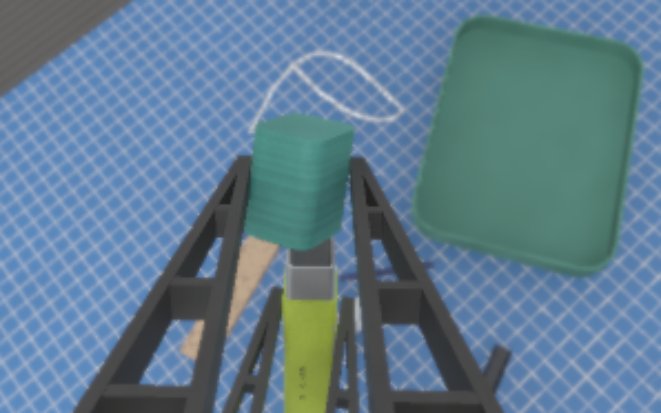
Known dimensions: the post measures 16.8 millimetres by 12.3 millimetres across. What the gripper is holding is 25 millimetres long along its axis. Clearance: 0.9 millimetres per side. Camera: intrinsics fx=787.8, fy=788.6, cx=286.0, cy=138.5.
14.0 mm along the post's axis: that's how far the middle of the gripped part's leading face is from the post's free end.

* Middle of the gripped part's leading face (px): (293, 230)
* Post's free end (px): (310, 251)
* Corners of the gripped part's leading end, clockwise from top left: (237, 232), (284, 208), (347, 227), (304, 254)
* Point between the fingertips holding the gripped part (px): (300, 167)
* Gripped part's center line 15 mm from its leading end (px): (301, 168)
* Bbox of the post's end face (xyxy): [285, 234, 335, 268]
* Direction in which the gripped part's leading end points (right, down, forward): [-0.11, 0.96, 0.25]
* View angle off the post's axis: 59°
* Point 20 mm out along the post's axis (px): (311, 180)
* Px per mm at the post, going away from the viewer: 2.0
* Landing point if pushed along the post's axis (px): (293, 281)

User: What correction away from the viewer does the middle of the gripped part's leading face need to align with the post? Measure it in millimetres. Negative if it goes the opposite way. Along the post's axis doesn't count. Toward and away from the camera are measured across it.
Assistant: 14.2

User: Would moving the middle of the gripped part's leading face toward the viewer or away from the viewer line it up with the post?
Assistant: Away

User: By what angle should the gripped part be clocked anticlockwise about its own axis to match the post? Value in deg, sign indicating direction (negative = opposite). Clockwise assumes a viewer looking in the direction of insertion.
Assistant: 28

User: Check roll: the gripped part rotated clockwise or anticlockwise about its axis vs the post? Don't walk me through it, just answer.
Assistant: Clockwise

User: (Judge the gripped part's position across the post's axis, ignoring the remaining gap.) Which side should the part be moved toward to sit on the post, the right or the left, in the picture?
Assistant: right

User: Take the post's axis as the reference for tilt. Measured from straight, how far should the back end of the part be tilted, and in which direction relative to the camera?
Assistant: 8°, toward the camera

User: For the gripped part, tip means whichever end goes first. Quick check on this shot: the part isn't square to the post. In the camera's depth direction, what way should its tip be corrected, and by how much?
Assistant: Away from the camera, 8°

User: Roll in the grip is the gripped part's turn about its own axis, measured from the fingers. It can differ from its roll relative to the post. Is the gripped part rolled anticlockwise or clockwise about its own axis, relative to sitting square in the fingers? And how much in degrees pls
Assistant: 27° clockwise
